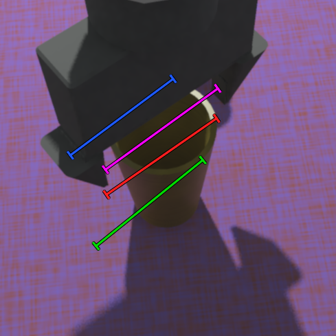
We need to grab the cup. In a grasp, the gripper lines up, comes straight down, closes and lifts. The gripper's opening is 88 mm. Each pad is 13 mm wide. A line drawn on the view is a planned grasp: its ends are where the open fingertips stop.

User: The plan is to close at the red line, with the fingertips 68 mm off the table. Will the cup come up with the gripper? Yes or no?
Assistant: Yes
